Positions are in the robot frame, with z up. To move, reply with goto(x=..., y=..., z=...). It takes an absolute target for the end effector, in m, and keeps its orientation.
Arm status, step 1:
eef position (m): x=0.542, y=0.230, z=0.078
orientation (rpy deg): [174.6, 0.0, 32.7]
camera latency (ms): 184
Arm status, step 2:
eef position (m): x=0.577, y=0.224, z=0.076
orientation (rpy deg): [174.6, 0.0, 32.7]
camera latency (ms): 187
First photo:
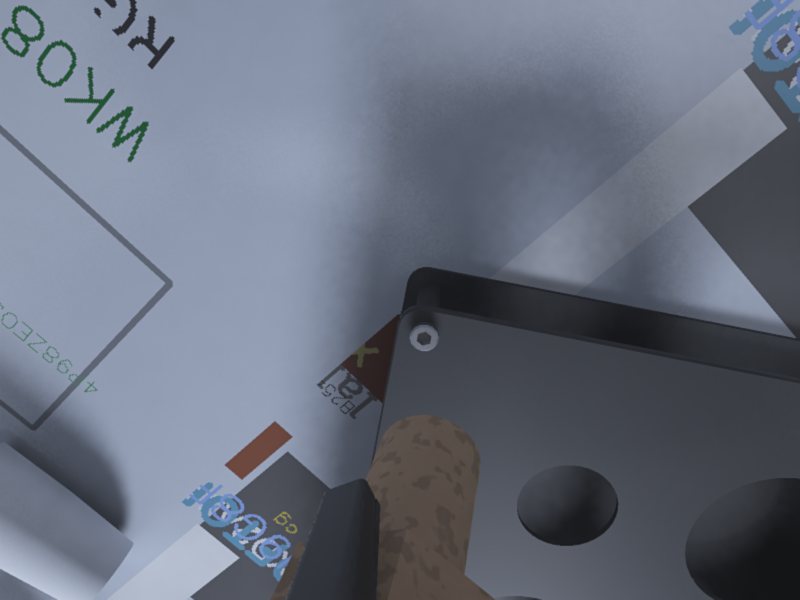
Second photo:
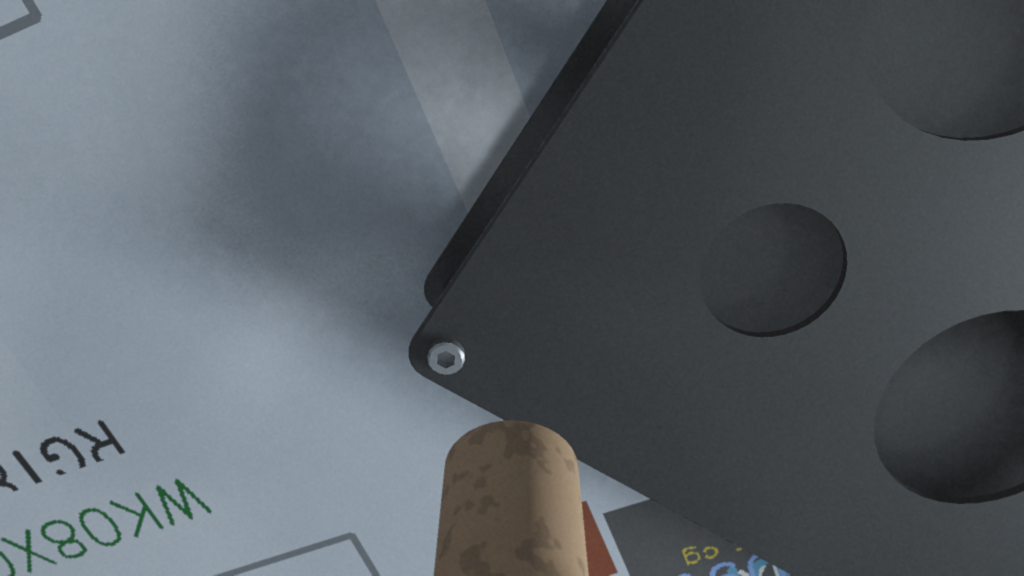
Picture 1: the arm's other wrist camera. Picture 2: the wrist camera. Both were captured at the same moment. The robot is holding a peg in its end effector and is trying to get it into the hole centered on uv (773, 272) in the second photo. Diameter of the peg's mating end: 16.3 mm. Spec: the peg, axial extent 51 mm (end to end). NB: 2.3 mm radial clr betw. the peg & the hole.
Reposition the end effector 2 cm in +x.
goto(x=0.597, y=0.224, z=0.076)
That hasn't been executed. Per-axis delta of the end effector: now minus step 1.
x=0.035, y=-0.006, z=-0.002
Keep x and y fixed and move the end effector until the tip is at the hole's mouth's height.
goto(x=0.577, y=0.224, z=0.052)
